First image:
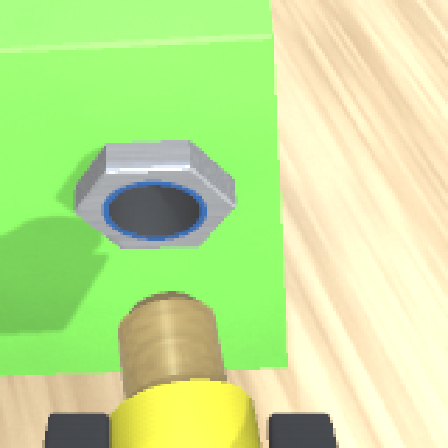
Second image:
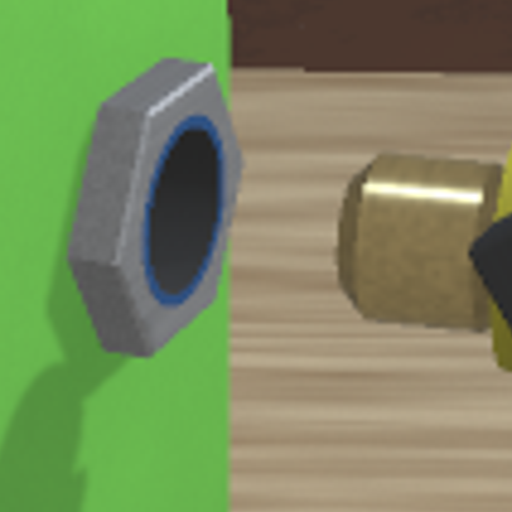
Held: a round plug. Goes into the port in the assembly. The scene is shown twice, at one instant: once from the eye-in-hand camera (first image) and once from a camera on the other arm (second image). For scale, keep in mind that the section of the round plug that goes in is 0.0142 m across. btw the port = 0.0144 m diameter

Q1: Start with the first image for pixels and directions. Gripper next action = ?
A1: Swing the round plug's rear end 8 deg to the left, pivoting on its tip. Move the round plug 1.3 mm to the left. Then push it straight in.

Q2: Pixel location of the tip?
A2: [164, 310]

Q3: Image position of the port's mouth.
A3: [154, 211]

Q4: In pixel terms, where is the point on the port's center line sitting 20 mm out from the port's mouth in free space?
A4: [155, 348]

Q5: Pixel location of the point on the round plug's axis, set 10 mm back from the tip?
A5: [175, 385]

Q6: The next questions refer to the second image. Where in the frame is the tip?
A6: [351, 234]

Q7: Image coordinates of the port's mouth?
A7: [184, 210]

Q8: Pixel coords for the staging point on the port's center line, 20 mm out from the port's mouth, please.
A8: [403, 247]

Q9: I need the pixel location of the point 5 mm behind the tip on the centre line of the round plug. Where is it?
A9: [409, 239]

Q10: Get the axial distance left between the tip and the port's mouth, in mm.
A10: 14.8

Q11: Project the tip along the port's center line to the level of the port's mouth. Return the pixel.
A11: [191, 207]

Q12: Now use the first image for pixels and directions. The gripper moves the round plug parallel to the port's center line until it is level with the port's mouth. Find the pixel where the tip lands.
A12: [163, 211]

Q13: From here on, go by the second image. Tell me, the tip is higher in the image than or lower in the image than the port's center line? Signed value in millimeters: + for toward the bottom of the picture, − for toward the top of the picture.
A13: -0.4
